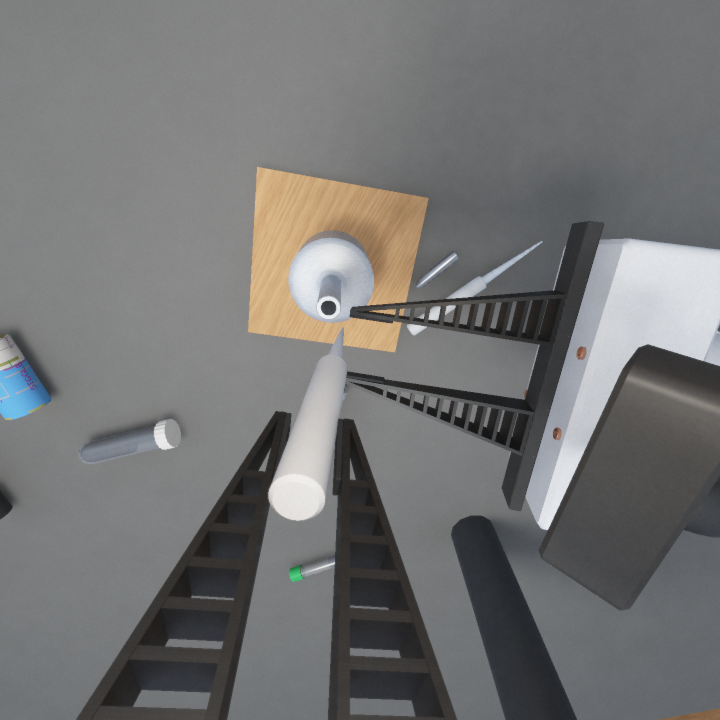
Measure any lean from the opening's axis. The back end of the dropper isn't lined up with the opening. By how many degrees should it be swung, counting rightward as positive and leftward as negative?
+5°

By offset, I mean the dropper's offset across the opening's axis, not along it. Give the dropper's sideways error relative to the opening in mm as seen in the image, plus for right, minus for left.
+8 mm

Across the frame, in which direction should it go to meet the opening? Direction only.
left

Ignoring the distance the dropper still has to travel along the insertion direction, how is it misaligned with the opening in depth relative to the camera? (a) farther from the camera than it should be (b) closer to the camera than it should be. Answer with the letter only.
a

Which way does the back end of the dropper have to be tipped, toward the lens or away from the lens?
Away from the lens

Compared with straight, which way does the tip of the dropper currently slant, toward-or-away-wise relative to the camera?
Away from the camera
